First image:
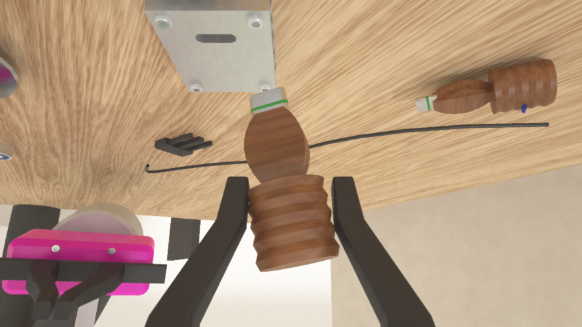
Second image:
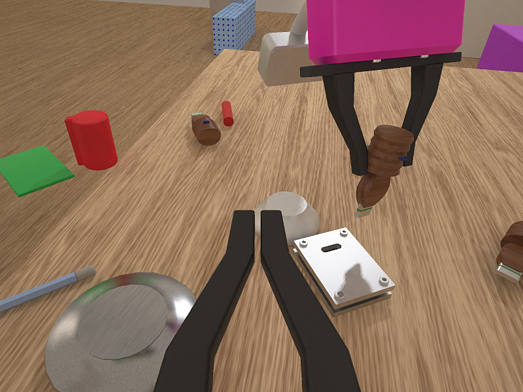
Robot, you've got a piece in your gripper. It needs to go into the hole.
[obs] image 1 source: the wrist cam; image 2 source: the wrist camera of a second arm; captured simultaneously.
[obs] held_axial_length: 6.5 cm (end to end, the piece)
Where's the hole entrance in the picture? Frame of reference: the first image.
(215, 38)
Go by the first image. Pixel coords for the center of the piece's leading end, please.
(266, 93)
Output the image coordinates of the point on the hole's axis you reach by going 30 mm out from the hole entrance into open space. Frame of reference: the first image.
(211, 104)
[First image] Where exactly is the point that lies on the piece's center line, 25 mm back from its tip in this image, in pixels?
(277, 151)
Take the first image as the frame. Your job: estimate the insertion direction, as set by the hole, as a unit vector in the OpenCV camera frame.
[0.00, -0.95, 0.30]
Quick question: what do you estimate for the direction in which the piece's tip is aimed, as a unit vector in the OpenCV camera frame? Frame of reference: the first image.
[-0.19, -0.92, 0.34]
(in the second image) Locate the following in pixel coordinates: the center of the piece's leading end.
(361, 215)
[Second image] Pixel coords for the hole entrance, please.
(331, 247)
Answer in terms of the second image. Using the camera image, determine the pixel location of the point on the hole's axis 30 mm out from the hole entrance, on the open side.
(337, 217)
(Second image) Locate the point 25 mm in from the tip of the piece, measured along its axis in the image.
(373, 185)
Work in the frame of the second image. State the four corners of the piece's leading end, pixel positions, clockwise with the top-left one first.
(353, 215), (366, 212), (369, 214), (357, 218)
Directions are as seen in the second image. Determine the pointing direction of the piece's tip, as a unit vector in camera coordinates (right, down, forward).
[-0.19, 0.85, 0.49]
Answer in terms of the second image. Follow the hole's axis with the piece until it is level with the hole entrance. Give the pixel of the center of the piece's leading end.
(355, 240)
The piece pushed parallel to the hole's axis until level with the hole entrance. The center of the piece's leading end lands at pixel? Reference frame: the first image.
(268, 37)
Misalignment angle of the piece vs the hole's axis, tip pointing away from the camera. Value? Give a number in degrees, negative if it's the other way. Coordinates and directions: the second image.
-9
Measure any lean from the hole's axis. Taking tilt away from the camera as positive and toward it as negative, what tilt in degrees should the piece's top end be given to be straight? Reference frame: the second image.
-9°
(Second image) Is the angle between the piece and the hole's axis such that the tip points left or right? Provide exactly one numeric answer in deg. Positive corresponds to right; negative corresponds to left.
-6
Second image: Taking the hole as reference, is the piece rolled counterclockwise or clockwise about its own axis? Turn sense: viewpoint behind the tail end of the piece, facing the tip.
Counterclockwise
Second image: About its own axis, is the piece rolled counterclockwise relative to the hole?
Yes
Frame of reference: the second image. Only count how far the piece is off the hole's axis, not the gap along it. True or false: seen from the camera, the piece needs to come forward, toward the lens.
True
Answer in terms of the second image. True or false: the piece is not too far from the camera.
False
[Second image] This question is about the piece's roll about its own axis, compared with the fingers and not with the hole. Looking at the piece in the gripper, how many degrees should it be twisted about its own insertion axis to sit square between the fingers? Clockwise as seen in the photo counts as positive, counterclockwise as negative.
13°
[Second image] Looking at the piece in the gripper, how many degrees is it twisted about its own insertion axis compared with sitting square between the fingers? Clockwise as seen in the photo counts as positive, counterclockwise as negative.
-13°
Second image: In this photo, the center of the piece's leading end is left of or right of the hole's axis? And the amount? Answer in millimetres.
16.0 mm right
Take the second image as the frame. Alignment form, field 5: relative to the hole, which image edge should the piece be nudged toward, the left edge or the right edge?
Left edge
